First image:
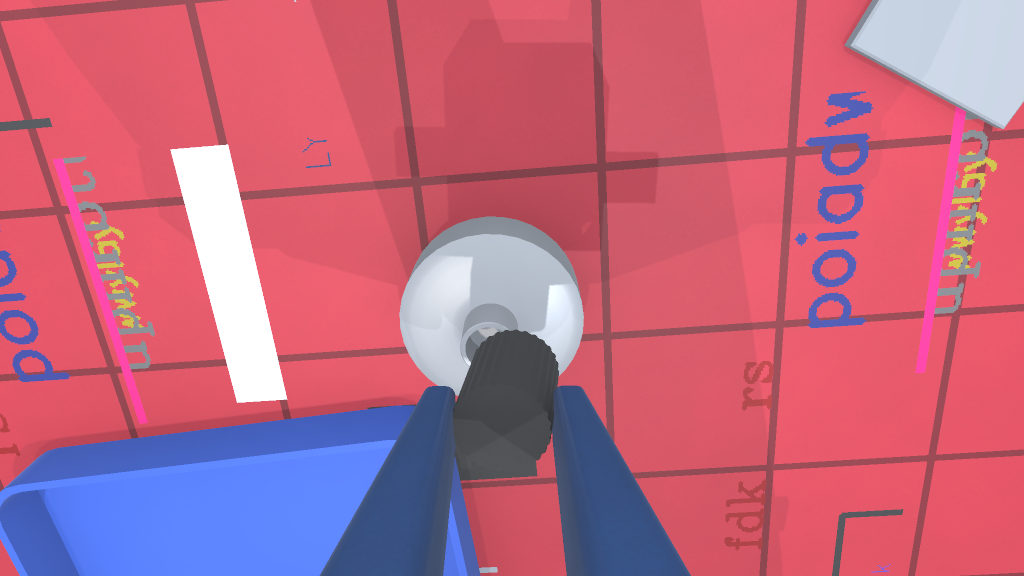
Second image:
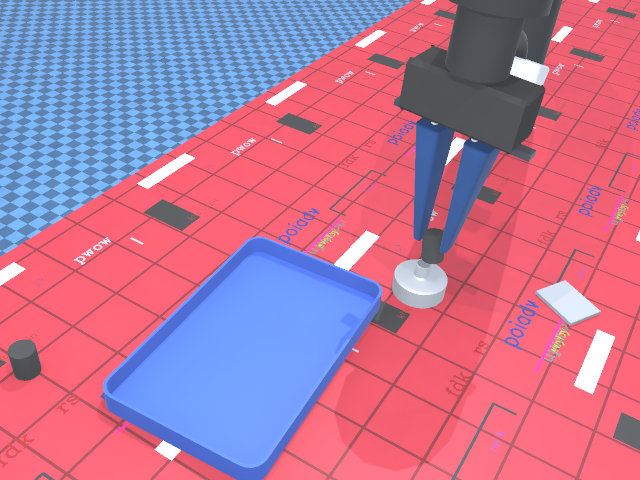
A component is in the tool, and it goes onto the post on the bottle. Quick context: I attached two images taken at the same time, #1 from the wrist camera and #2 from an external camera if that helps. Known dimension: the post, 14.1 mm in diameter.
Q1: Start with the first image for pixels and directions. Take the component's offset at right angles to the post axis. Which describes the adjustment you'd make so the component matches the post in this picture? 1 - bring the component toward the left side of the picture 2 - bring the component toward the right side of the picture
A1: 1
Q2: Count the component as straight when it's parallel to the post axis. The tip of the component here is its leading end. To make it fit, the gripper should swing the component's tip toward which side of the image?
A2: Left
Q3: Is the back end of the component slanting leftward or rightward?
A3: It slants leftward.
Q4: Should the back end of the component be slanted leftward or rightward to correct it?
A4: It should be slanted rightward.
